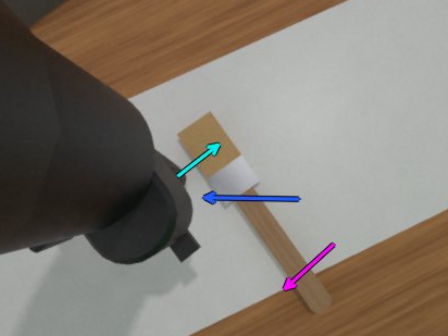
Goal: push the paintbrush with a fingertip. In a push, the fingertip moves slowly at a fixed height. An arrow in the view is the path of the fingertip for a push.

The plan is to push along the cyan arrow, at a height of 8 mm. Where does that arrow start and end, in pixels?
From [178, 175] to [218, 145]

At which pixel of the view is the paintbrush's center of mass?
[248, 200]

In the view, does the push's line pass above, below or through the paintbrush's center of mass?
Above it

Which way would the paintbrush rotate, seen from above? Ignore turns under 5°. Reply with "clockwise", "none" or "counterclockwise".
clockwise
